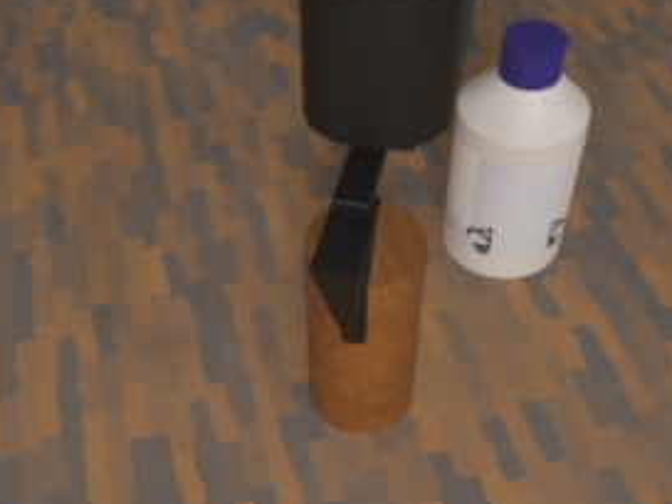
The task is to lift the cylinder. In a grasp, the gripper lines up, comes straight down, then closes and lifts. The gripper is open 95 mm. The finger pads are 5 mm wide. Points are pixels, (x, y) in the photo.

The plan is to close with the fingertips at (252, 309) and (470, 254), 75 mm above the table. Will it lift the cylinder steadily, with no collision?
Yes.
